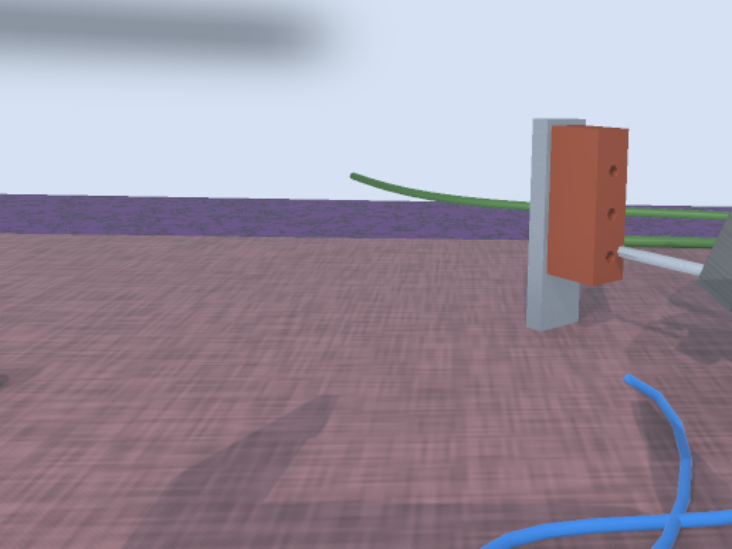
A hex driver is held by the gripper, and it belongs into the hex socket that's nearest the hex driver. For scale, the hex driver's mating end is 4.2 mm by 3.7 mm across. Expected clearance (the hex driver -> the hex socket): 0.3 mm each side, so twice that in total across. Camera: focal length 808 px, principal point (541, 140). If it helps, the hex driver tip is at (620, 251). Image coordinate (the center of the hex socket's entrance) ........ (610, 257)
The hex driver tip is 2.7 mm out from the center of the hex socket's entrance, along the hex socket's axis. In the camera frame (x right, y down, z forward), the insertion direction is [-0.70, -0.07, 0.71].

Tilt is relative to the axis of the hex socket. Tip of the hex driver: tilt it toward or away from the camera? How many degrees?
Toward, 2°
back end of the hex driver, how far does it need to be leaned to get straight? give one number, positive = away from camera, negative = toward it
+2°
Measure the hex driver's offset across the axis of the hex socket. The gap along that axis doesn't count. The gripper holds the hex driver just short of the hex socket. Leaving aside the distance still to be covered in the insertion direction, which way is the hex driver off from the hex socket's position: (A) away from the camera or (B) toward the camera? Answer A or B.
A
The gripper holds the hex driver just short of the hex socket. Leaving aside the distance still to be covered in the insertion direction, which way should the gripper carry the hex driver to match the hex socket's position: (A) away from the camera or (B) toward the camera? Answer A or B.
B
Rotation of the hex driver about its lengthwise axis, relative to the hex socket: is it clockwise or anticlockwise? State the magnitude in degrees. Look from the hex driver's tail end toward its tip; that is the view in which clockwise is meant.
Hard to tell from this view: somewhere between 14 degrees clockwise and 32 degrees anticlockwise. A closer look or another angle would help.
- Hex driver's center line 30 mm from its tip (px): (685, 266)
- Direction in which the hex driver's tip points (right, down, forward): [-0.67, -0.07, 0.74]
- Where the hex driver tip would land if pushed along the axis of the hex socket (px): (615, 249)
